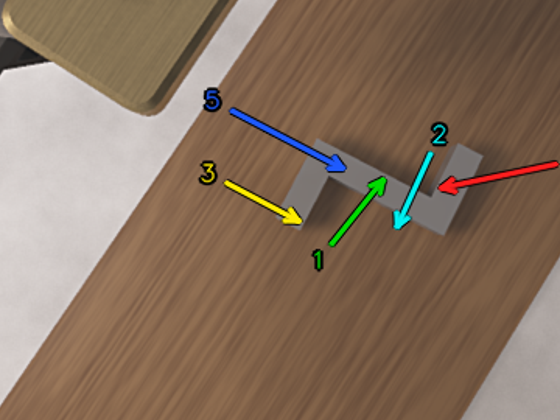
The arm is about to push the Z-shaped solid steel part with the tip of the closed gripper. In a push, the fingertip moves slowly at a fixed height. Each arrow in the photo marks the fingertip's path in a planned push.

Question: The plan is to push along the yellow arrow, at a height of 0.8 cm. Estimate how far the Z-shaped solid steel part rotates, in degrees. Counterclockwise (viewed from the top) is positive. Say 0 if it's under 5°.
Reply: 8
